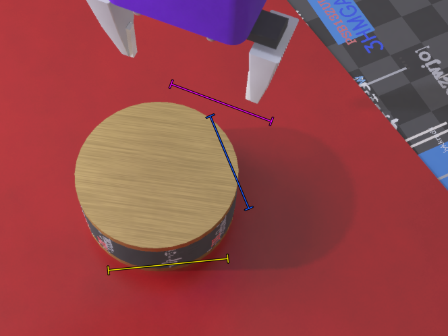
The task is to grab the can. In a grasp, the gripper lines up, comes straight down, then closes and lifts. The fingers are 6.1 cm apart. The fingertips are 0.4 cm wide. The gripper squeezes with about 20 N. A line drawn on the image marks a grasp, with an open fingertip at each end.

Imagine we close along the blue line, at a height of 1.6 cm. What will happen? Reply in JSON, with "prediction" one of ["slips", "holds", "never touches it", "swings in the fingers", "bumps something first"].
{"prediction": "slips"}
